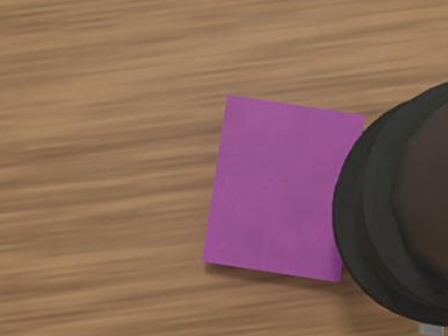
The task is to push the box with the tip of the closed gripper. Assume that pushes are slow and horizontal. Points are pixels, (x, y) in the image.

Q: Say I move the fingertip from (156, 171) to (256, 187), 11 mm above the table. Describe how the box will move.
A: It slides along with almost no turn.
